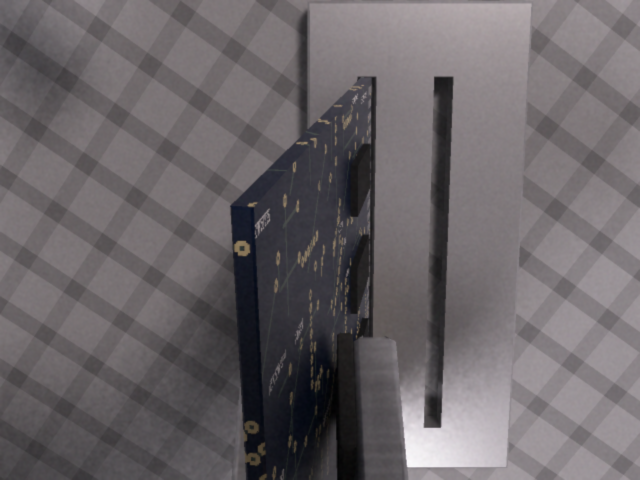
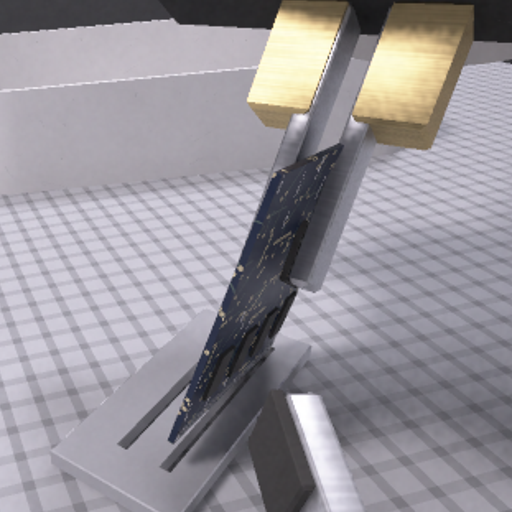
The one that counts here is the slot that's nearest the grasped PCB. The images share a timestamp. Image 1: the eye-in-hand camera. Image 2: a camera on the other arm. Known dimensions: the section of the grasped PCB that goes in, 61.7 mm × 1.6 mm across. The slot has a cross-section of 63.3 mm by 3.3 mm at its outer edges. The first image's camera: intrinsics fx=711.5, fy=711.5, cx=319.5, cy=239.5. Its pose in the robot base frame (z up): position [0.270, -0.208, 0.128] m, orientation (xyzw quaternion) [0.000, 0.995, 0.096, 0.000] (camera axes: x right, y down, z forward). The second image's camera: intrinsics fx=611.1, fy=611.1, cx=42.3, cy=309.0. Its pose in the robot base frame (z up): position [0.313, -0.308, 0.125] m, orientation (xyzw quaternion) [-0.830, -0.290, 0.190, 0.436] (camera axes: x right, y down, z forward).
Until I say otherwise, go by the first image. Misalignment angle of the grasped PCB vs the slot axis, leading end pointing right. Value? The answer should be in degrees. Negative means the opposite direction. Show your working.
Leading end at [364, 262]
50 mm back along its center line: [307, 437]
If it were straight, that would be at [395, 374]
The difference has a component of 86.8 px left
At about 9.79 px/mm, that's 86.8 / 9.79 = 8.9 mm
Its tail end leans asin(8.9 / 50) = 10° that way, so its leading end points right
=> 10

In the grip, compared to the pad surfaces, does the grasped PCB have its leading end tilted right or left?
right

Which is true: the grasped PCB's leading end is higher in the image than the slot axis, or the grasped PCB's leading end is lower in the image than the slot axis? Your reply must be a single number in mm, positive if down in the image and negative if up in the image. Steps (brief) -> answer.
Leading end at [364, 262], slot at [364, 260]
Gap along the axis ≈ 4.8 mm
Pushed straight in, it lands at [363, 256]
Its miss has a component of 4.1 px up in the image
Scale that way ≈ 5.55 px/mm
Offset = 4.1 / 5.55 = 0.7 mm
=> -0.7

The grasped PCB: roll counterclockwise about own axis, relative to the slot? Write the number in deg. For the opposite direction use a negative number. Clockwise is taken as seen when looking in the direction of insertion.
0

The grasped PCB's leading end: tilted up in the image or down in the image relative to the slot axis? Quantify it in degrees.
up, 9°

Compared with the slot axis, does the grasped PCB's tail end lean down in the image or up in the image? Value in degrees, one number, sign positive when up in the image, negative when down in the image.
-9
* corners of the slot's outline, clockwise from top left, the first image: [357, 76], [376, 76], [371, 428], [353, 428]
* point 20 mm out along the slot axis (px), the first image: [373, 290]
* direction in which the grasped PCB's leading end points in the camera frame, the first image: [0.18, -0.33, 0.93]
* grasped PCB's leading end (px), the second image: [224, 389]
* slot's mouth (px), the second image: [223, 401]
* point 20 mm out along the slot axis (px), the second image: [230, 344]
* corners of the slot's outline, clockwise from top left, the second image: [265, 344], [275, 348], [170, 473], [158, 467]
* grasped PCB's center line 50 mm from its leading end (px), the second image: [296, 228]
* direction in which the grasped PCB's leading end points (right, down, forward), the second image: [-0.17, 0.82, 0.54]
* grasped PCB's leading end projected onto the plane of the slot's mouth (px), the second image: [223, 403]
